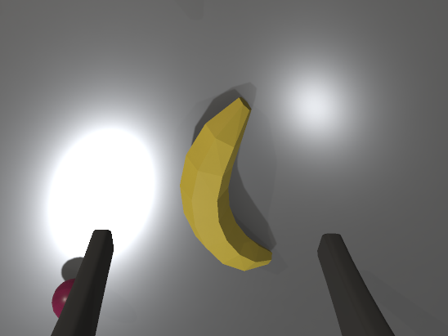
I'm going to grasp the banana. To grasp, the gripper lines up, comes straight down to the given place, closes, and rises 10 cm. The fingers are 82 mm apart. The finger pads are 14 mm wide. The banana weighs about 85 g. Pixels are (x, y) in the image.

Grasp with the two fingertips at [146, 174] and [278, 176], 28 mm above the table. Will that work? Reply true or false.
false
